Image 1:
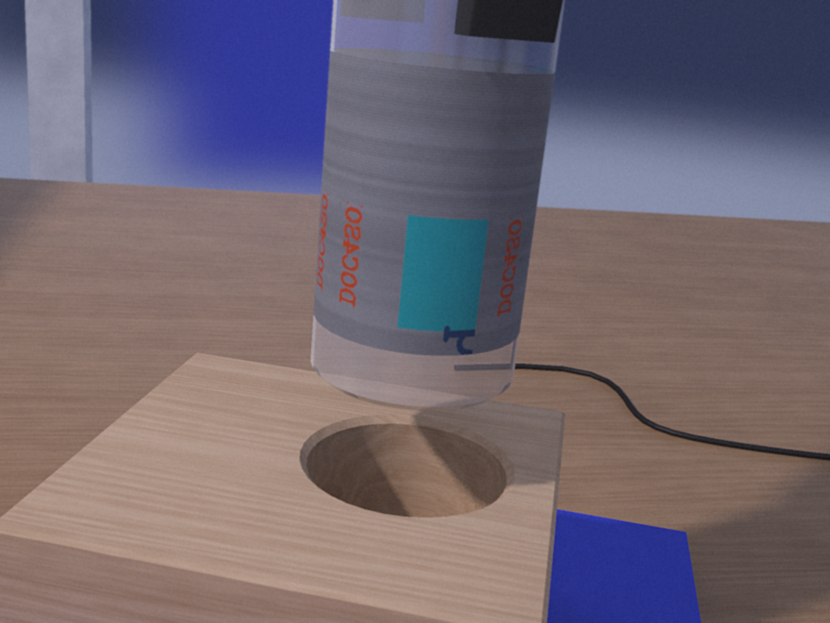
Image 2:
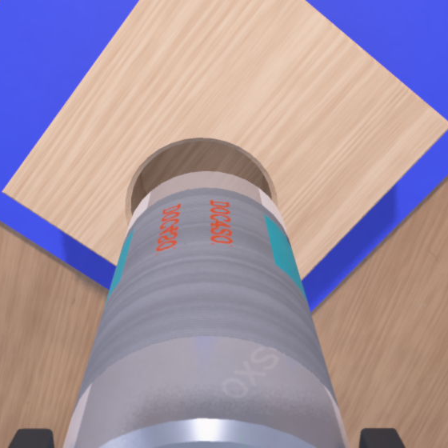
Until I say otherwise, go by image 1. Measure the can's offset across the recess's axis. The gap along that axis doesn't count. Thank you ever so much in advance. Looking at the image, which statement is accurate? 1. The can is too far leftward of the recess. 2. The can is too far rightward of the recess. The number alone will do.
1
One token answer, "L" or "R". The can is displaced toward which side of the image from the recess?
L
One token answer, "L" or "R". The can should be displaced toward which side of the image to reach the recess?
R
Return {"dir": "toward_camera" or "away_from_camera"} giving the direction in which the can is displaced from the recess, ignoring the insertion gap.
{"dir": "away_from_camera"}
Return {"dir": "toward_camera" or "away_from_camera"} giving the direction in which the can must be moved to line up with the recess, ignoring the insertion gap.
{"dir": "toward_camera"}
